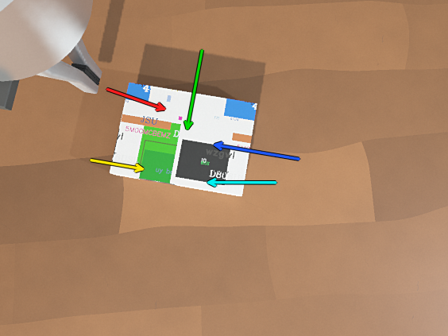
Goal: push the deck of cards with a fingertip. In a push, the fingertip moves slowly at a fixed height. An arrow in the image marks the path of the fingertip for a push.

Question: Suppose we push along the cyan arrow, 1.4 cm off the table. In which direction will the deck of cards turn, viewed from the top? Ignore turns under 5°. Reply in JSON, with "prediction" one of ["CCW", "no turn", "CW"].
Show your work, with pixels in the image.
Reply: The push goes from (275, 182) to (208, 182).
In the image, it goes mostly left.
The center of mass is at (185, 140).
The push's line passes below the center of mass.
Pushing left, below the center of mass, turns it clockwise.
Answer: {"prediction": "CW"}
